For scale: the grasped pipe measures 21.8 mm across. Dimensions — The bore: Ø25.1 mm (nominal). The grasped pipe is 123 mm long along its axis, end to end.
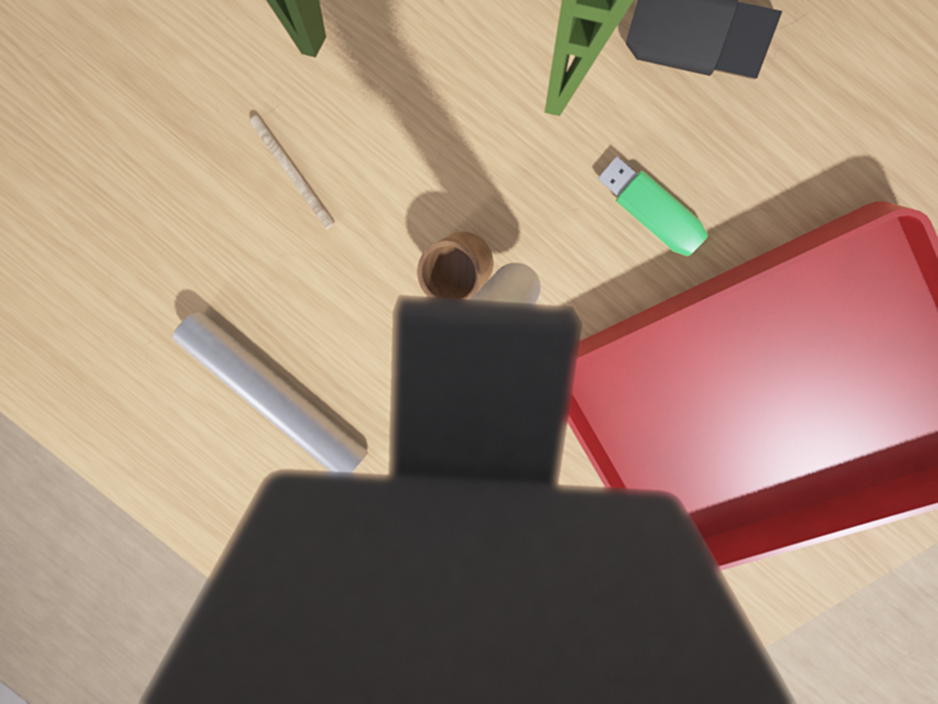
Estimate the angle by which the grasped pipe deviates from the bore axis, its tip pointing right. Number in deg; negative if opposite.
-1

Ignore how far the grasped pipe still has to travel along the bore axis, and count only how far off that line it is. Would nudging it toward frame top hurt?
No

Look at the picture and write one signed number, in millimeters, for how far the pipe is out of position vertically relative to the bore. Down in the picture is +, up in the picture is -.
+4 mm

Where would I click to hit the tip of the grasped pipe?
(515, 287)

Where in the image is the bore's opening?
(448, 274)

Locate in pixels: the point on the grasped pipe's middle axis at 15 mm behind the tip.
(510, 295)

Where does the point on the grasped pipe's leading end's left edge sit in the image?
(491, 285)

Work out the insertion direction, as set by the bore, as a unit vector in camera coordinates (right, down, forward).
[0.24, -0.34, 0.91]

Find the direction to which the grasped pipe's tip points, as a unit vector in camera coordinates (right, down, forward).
[0.22, -0.32, 0.92]

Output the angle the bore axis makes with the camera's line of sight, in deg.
20

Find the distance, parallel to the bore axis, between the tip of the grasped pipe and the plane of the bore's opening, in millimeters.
1 mm

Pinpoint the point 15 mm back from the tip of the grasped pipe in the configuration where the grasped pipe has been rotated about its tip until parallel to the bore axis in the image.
(509, 295)

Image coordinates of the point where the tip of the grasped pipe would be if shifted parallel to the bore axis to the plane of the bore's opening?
(516, 286)

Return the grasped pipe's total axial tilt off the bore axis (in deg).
2
